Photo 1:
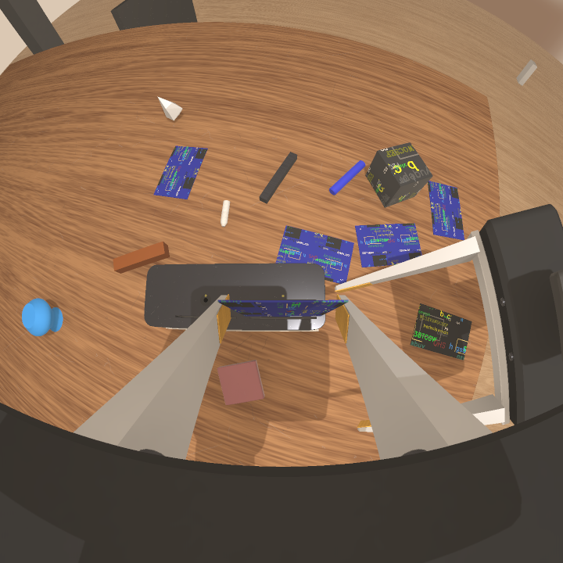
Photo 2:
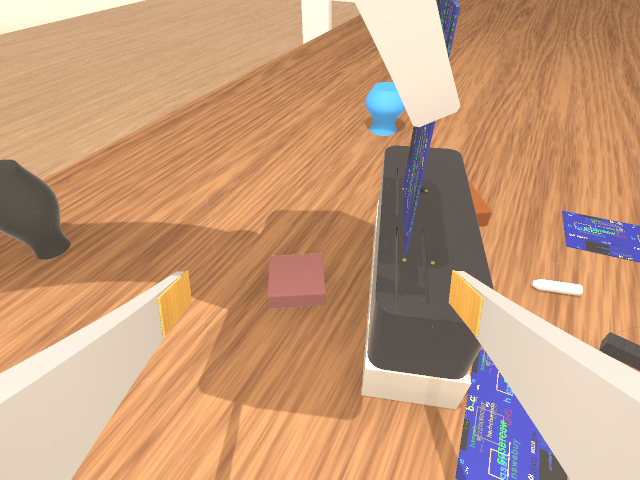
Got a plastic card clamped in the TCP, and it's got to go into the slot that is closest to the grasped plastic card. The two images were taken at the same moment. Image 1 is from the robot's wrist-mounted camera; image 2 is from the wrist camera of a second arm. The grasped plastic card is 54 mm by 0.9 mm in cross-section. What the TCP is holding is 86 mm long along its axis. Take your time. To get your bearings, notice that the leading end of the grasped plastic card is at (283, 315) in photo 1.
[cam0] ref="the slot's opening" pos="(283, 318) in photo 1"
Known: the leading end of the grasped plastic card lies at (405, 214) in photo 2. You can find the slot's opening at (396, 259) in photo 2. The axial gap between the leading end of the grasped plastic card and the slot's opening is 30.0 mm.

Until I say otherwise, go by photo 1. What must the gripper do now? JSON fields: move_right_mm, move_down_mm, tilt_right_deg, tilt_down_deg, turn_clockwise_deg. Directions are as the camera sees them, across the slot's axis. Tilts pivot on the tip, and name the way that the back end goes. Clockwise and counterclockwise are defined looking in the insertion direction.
{"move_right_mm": 0.0, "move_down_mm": -0.2, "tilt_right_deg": 0, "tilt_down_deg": 0, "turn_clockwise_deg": 0}
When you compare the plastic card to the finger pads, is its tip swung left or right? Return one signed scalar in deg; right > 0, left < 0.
0
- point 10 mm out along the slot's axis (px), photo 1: (283, 317)
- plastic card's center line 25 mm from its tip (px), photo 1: (283, 313)
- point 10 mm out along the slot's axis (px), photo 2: (399, 245)
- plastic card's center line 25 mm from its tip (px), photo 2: (414, 166)
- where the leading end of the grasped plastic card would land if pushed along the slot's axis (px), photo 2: (396, 259)
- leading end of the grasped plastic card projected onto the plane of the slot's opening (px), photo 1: (283, 318)
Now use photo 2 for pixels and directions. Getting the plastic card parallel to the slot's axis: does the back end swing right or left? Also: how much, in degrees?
0 deg
